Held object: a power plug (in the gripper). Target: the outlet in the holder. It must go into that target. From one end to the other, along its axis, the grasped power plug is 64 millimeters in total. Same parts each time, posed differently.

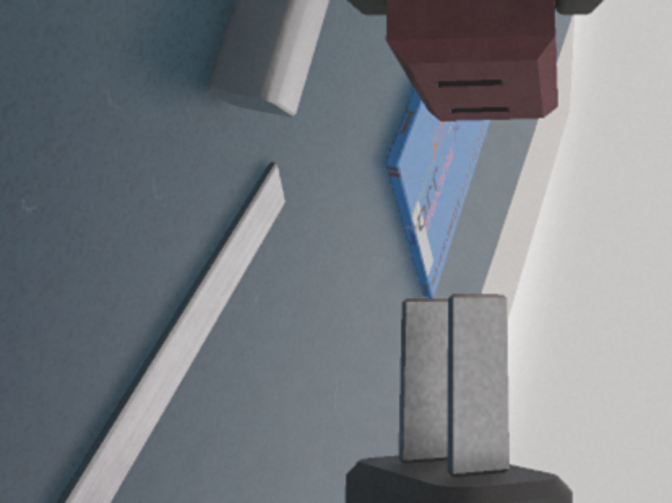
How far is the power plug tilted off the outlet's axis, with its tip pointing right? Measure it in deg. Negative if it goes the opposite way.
0
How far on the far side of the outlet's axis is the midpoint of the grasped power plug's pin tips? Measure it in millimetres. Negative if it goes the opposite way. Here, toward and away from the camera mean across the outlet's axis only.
1.1
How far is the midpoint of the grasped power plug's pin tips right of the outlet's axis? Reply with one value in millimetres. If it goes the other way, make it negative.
-2.6

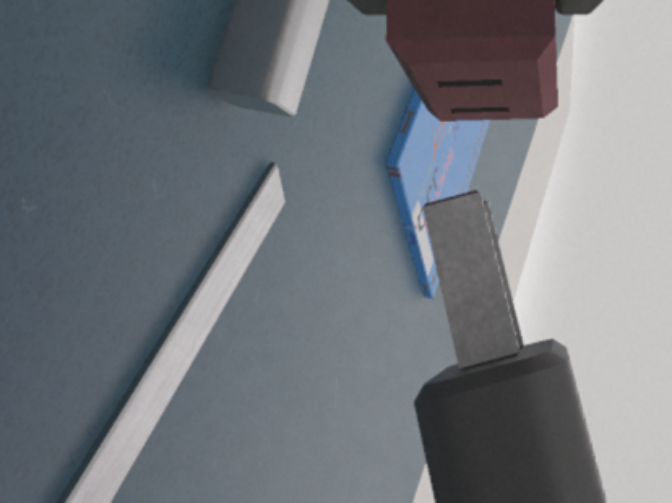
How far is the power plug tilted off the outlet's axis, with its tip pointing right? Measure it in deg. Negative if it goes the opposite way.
-14
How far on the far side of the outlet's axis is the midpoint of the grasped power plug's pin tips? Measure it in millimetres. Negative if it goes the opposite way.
-0.8
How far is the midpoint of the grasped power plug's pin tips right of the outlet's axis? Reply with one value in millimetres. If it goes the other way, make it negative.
-2.1

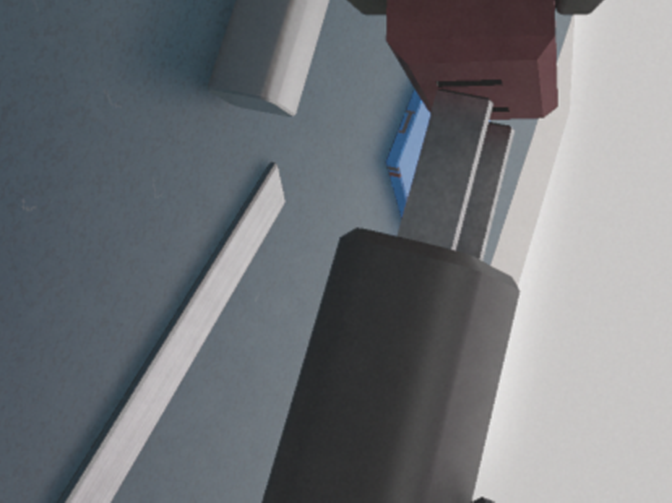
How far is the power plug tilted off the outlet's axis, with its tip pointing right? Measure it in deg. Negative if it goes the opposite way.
15
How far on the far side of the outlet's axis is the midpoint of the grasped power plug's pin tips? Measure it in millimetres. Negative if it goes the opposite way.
0.2
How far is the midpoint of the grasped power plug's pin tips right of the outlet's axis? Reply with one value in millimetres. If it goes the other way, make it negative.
0.4
